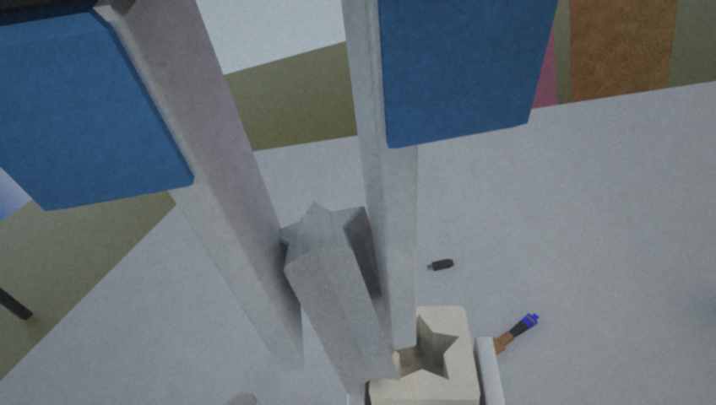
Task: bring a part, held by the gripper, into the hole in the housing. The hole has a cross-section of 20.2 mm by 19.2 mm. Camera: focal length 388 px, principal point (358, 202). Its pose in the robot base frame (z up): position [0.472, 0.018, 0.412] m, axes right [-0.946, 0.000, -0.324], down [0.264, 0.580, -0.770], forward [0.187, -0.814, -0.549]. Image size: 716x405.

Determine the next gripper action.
Tilt the part's tail end 8 degrees right, pivoting on its tip. Twist it 12 degrees clockwise, as seen from its tail end. Move the part 13 mm right and 4 mm away from the camera. Then push it straight in.

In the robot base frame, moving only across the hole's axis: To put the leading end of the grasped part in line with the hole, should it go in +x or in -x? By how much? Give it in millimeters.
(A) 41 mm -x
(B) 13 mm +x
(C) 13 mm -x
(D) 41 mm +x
C

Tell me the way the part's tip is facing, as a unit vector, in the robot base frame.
[0.07, 0.02, -1.00]

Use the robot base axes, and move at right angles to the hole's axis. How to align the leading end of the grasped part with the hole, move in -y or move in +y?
-y

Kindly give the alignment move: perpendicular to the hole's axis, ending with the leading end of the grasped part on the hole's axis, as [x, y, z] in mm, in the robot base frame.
[-12.6, -4.5, -2.6]
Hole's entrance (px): (420, 347)
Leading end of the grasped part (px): (369, 356)
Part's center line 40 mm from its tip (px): (316, 232)
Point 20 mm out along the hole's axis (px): (417, 295)
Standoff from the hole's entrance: 5 mm
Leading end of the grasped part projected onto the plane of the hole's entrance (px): (371, 367)
